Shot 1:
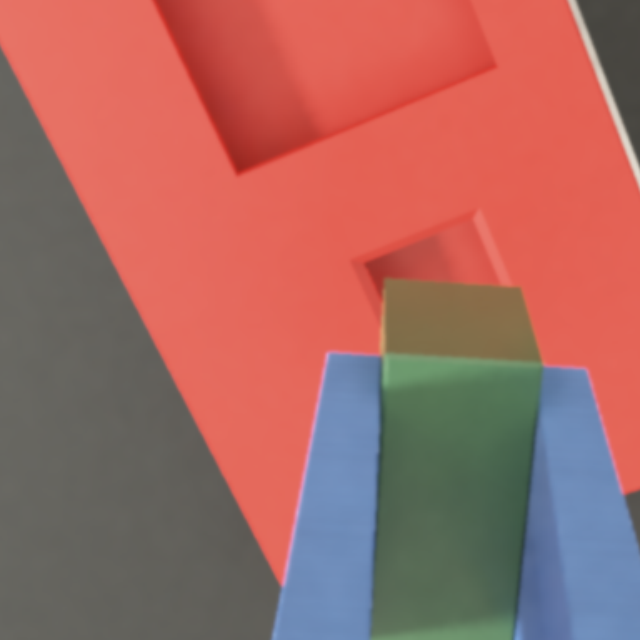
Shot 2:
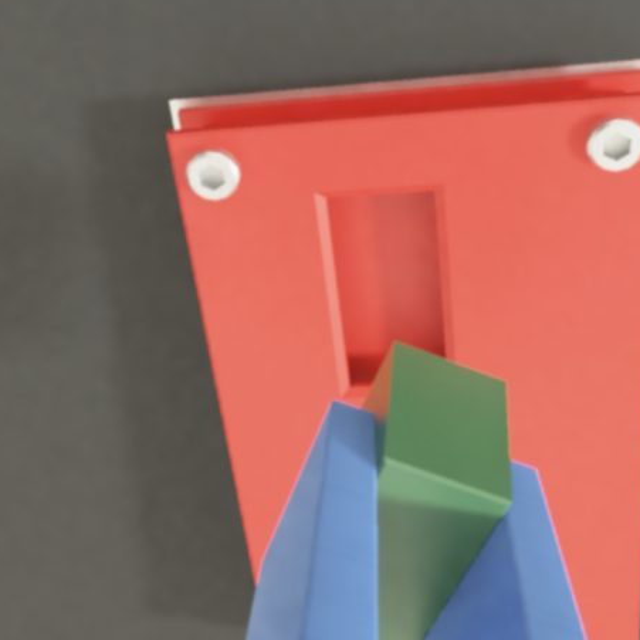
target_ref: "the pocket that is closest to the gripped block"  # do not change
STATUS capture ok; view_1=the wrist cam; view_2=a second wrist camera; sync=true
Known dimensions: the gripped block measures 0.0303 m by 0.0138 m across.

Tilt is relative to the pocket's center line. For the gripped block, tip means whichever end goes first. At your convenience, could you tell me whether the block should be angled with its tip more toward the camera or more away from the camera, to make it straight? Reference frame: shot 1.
Toward

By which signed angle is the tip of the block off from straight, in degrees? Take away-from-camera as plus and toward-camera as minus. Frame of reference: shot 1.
+2°

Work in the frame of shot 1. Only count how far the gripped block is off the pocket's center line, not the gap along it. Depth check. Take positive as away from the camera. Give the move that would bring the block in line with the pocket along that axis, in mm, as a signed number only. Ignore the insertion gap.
+4.7

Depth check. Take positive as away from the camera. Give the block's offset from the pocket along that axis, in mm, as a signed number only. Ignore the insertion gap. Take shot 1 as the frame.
-4.7

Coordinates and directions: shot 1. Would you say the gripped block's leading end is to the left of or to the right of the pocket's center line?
left

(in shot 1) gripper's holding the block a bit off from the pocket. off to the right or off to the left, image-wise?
to the left

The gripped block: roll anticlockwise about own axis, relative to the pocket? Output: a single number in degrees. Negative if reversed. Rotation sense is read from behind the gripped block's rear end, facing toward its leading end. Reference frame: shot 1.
-27

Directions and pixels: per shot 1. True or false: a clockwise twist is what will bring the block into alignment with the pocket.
False
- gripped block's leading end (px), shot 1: (441, 418)
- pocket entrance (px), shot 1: (465, 351)
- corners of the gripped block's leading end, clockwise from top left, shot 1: (384, 277), (521, 284), (495, 551), (367, 542)
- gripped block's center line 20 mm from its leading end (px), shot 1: (450, 510)
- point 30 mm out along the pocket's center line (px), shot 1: (478, 468)
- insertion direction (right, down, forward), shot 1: [0.05, -0.34, 0.94]
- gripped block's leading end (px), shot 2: (400, 451)
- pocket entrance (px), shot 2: (389, 297)
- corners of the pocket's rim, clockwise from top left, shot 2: (325, 200), (434, 192), (447, 386), (348, 390)
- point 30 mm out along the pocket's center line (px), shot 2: (381, 429)
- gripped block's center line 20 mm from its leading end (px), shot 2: (392, 571)
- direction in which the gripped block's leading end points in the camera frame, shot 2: [0.12, -0.57, 0.81]
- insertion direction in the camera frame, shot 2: [0.10, -0.55, 0.83]
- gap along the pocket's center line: 27.3 mm
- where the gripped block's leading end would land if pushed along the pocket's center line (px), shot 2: (405, 330)
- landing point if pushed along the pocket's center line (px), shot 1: (435, 318)
